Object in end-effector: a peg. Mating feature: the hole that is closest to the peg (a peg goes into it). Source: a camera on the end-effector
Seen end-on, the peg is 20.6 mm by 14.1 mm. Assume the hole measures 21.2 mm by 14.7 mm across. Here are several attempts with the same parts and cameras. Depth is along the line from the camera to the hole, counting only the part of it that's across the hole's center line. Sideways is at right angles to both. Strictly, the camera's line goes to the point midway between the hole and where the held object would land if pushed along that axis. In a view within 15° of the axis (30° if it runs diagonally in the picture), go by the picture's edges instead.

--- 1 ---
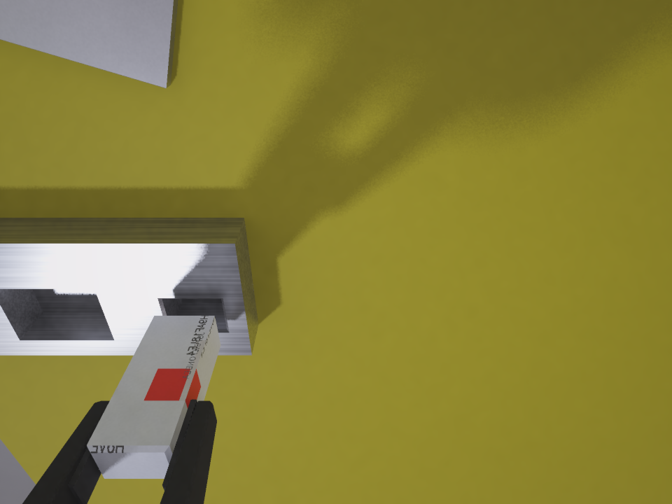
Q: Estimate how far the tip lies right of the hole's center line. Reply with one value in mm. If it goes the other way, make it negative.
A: 0
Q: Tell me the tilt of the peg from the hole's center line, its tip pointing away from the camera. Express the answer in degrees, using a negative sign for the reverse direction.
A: 0
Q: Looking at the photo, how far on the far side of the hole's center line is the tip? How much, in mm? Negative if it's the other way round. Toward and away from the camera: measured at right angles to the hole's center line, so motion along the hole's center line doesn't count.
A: 0
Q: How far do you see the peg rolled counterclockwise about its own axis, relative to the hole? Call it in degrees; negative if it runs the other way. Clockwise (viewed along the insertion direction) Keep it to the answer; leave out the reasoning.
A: 0
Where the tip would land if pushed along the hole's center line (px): (194, 315)
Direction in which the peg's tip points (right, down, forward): [0.00, -0.55, 0.84]

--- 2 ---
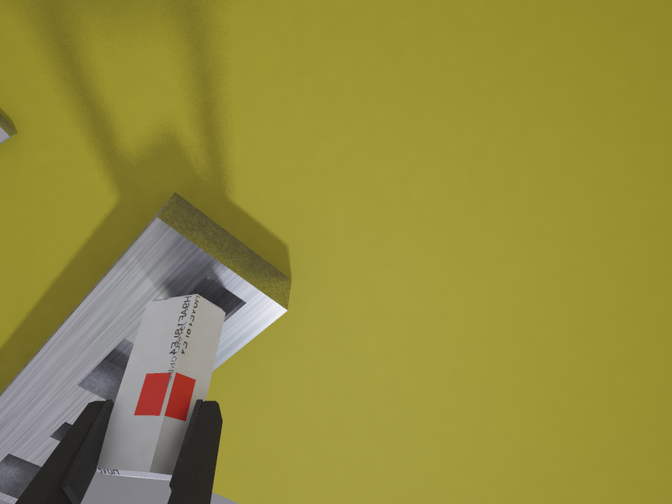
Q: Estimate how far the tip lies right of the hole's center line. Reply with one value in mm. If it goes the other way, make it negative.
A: -6
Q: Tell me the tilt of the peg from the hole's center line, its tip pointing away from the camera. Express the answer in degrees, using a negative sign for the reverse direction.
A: -26
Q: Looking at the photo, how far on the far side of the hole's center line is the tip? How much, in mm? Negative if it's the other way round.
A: -3
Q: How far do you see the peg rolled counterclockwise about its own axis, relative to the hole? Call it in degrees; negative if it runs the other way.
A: -21
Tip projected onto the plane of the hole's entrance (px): (191, 295)
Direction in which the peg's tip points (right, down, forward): [0.08, -0.86, 0.50]

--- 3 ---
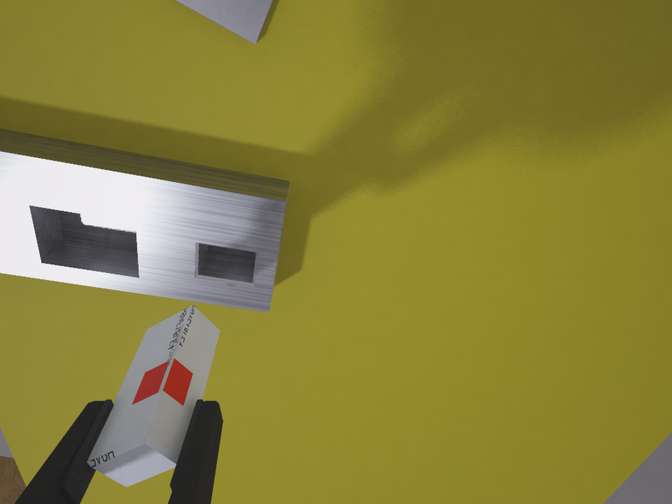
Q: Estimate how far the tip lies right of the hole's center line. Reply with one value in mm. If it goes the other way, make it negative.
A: -6
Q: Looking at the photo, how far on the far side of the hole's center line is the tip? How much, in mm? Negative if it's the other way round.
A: 15
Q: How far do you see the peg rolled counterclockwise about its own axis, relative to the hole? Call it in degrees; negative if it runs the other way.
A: 42
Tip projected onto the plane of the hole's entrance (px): (201, 288)
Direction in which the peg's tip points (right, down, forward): [-0.04, -0.56, 0.83]

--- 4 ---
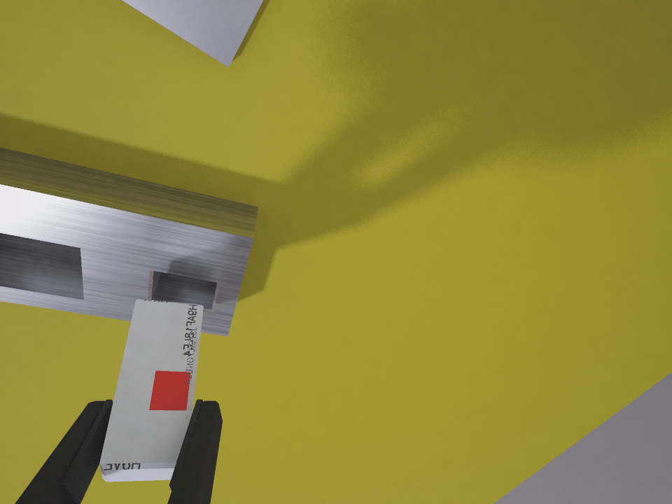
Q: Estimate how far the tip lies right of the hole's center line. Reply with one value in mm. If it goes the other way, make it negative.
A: -2
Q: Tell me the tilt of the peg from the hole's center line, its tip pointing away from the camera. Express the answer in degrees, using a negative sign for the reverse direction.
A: -7
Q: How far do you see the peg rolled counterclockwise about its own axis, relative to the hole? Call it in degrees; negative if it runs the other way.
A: 0
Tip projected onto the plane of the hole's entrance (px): (175, 292)
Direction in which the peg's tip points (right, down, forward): [-0.11, -0.77, 0.63]
